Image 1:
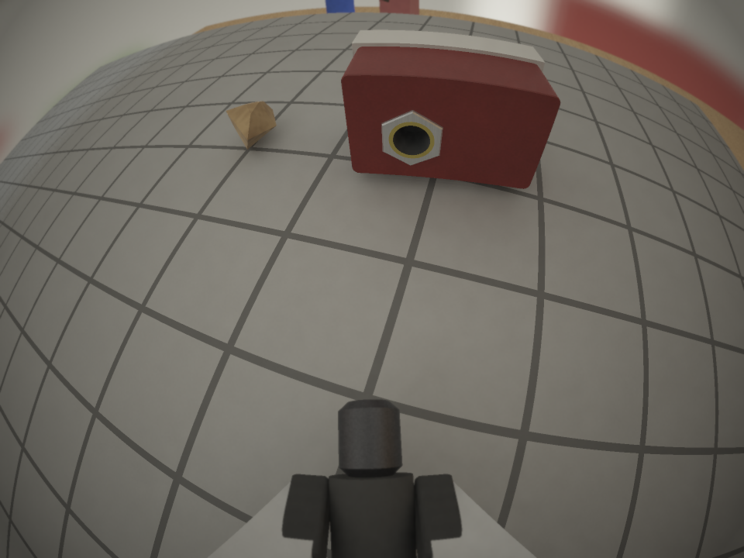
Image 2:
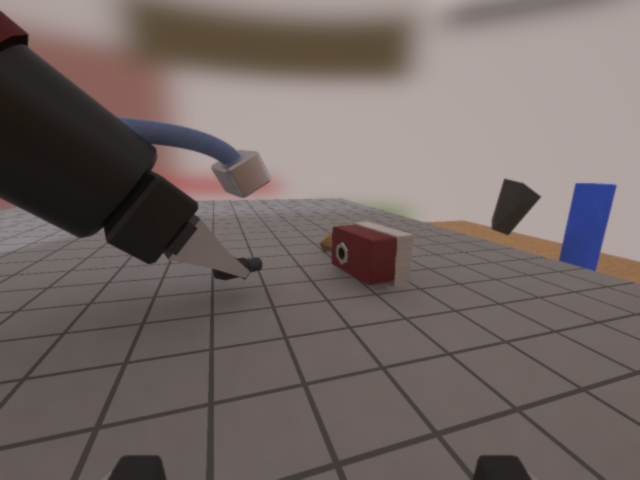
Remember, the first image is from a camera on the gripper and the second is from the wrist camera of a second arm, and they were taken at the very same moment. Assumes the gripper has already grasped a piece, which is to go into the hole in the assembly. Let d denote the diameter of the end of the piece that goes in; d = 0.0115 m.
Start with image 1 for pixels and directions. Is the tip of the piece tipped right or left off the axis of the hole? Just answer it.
Left
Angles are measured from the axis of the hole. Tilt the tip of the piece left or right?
Right
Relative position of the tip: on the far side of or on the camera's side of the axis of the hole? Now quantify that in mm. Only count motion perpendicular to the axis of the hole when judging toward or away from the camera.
Far side, 0.1 mm
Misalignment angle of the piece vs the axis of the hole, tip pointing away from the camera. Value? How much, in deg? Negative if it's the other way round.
0
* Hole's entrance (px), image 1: [411, 140]
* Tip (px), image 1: [368, 402]
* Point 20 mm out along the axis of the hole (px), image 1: [407, 182]
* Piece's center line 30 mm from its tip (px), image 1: [374, 555]
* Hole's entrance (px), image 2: [341, 253]
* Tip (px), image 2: [260, 263]
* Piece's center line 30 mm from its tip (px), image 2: [225, 270]
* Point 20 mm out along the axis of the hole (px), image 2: [322, 256]
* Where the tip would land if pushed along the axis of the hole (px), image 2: [340, 252]
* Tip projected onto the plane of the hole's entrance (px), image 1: [404, 140]
